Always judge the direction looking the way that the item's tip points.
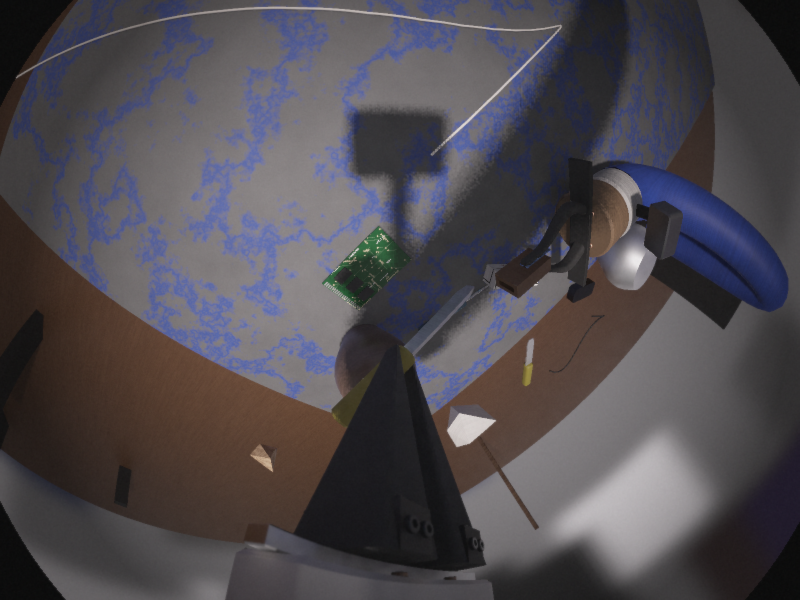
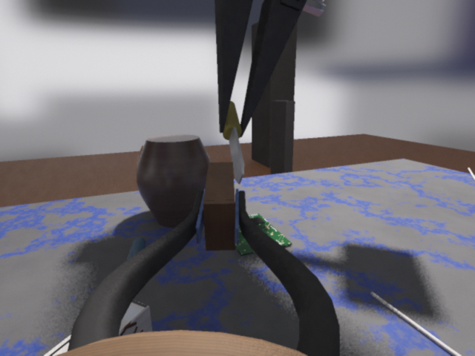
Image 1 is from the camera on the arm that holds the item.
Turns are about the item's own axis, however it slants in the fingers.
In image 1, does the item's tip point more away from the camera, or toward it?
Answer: away
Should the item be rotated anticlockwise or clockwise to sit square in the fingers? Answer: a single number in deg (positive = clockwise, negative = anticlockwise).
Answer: 0
